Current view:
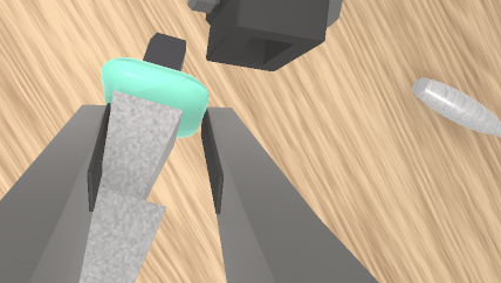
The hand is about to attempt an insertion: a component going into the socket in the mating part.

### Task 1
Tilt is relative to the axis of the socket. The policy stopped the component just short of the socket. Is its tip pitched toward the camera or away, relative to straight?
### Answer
Its tip is pitched away from the camera.
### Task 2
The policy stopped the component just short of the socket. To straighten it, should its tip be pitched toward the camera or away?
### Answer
Its tip should be pitched toward the camera.
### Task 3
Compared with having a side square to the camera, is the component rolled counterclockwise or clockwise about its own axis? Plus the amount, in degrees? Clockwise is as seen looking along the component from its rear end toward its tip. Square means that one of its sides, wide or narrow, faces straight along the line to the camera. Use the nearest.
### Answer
Counterclockwise, 5°
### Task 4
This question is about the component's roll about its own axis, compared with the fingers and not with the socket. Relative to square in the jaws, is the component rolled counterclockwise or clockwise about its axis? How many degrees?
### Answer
Clockwise, 2°
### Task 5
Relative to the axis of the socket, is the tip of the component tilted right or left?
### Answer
Right
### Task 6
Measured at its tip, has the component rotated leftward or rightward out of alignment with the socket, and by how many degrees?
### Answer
Rightward, 8°
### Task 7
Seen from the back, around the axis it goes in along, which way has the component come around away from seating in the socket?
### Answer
Counterclockwise
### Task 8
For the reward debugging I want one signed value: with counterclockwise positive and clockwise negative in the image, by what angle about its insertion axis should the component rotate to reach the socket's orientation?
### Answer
-7°
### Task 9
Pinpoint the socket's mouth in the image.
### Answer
(258, 52)
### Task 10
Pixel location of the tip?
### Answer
(169, 53)
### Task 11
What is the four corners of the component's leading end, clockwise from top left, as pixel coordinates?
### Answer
(157, 32), (186, 40), (179, 71), (154, 64)
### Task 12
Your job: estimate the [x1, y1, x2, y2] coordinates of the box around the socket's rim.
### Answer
[227, 36, 293, 65]
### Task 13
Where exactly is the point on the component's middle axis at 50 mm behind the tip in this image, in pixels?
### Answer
(104, 250)
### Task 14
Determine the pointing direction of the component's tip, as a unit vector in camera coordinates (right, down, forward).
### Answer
[0.29, -0.90, 0.32]
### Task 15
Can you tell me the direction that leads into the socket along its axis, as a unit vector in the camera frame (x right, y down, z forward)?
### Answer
[0.14, -0.99, 0.07]
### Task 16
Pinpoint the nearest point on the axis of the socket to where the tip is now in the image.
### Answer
(256, 62)
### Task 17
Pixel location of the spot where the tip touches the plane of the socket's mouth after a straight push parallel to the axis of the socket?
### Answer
(170, 43)
